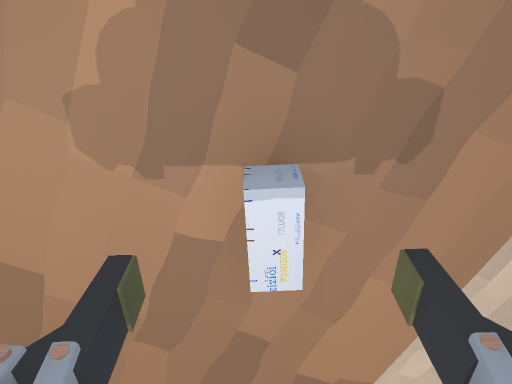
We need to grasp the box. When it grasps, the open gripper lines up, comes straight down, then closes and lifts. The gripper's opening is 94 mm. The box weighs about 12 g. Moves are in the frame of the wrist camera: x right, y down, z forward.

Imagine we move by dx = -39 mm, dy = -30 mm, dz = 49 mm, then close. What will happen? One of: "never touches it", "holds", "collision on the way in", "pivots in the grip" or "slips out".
collision on the way in
